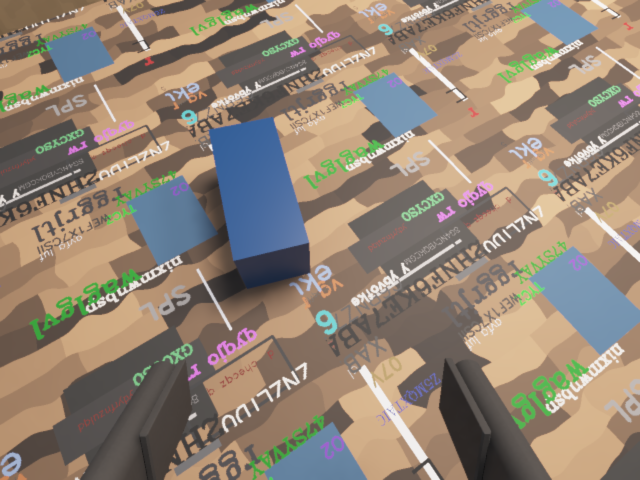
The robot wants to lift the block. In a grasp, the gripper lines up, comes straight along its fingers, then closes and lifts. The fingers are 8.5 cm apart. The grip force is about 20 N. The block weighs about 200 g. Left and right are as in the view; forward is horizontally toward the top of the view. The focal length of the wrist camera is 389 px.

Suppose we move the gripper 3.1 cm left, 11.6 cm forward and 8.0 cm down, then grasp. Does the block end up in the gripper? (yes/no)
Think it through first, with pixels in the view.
Open fingertips: (203, 207) and (334, 207)
Their height above the table: 3.7 cm
Way in: clear.
The fingers overlap it by 2.9 cm from their tips.
Width at the pads: 5.5 cm
Once gripped, the pads press on it head-on.
Weight: about 200 g
Center of mass: (260, 202)
The pads can hold that.
Answer: yes

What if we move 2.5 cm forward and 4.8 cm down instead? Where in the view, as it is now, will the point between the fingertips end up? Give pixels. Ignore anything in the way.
(316, 339)

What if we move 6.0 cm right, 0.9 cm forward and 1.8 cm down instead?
(470, 365)

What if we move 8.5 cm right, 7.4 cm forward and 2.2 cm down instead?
(496, 222)

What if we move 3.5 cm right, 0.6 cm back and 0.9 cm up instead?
(428, 399)

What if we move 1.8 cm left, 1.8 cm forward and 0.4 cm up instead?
(263, 327)

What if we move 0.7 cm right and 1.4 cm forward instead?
(336, 340)

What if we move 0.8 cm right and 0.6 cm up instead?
(341, 381)

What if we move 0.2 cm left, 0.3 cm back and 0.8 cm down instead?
(311, 395)
